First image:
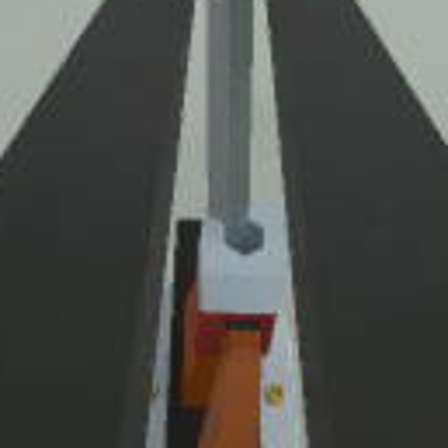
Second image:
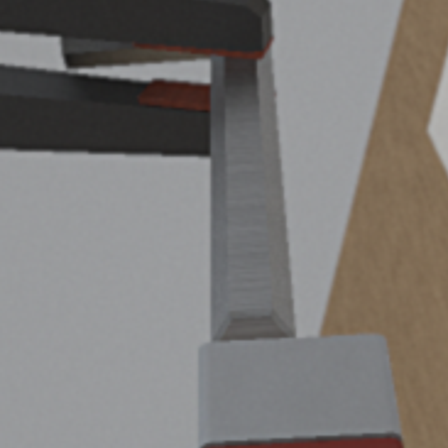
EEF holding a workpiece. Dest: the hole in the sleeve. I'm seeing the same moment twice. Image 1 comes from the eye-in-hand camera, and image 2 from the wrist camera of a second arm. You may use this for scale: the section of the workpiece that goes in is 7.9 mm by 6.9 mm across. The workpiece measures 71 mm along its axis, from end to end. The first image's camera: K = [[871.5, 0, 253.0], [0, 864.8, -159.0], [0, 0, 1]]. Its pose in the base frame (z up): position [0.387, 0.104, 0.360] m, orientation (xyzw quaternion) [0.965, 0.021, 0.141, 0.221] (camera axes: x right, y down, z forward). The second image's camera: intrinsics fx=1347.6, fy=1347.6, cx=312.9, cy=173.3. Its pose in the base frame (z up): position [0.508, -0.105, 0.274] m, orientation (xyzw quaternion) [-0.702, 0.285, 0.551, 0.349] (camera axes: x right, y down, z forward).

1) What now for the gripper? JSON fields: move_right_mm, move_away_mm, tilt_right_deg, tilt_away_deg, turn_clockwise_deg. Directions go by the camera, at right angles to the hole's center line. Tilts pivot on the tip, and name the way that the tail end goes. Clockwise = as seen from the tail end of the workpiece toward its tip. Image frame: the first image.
{"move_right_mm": 3.5, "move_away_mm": 3.6, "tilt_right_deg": 6, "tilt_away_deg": 0, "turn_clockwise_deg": -3}
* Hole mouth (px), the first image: [244, 236]
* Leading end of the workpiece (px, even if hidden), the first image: [228, 207]
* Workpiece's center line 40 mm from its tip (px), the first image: [230, 23]
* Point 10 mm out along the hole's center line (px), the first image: [251, 198]
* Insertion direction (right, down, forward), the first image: [-0.12, 0.87, 0.47]
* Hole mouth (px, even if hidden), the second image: [293, 399]
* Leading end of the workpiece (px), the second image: [253, 342]
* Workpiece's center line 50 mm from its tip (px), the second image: [242, 88]
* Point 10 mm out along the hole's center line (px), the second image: [286, 316]
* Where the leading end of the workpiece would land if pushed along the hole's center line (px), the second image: [258, 433]
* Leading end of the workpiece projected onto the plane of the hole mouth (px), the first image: [222, 249]
